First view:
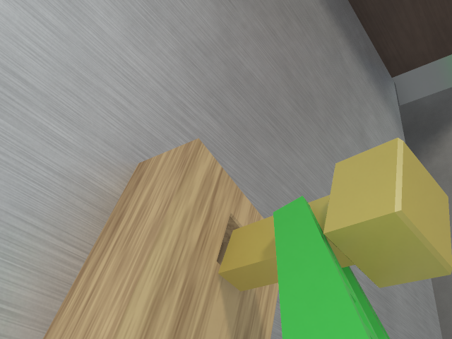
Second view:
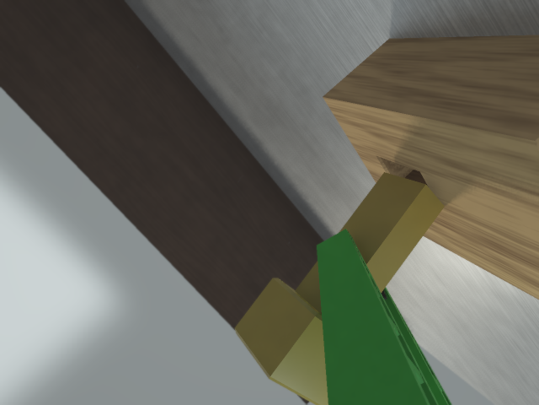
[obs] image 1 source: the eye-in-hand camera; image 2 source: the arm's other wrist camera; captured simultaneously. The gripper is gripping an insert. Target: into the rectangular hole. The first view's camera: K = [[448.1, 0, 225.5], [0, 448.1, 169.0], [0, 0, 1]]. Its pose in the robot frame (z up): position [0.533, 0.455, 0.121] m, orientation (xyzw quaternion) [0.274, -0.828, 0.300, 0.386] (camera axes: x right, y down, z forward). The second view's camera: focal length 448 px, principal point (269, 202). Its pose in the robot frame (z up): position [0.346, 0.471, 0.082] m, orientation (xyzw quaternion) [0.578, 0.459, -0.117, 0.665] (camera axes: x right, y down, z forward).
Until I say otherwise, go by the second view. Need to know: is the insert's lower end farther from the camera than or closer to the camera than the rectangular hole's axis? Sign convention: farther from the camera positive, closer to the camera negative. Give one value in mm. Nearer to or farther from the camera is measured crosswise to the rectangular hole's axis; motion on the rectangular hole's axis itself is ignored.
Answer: -4
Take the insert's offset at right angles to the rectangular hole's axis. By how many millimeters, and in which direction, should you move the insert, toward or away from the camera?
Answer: 4 mm away from the camera
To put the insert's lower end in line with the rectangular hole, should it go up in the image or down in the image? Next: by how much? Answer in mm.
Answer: 3 mm up
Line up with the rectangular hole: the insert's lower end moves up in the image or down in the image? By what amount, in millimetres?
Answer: 3 mm up
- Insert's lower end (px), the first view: (236, 260)
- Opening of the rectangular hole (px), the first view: (235, 248)
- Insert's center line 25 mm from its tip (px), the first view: (291, 243)
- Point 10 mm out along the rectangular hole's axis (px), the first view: (258, 243)
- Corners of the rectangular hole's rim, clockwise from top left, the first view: (231, 215), (250, 237), (240, 283), (218, 260)
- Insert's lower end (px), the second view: (413, 188)
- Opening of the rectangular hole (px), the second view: (406, 180)
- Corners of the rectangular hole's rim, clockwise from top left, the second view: (378, 157), (419, 173), (436, 204), (395, 186)
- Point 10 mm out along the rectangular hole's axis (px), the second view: (383, 200)
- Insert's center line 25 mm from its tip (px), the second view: (365, 252)
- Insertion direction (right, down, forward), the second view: [0.74, -0.66, 0.09]
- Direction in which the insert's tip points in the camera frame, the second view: [0.61, -0.79, 0.08]
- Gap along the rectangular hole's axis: 2 mm
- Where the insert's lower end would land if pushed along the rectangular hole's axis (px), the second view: (417, 184)
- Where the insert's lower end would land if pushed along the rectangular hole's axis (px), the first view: (232, 261)
